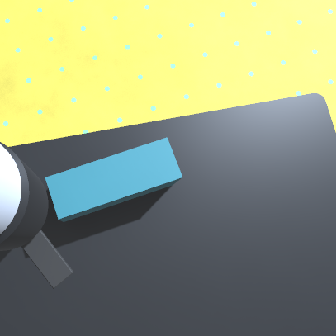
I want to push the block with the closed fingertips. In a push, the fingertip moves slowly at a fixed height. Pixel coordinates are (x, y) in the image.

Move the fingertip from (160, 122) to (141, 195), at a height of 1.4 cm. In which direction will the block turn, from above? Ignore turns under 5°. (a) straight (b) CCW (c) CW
c
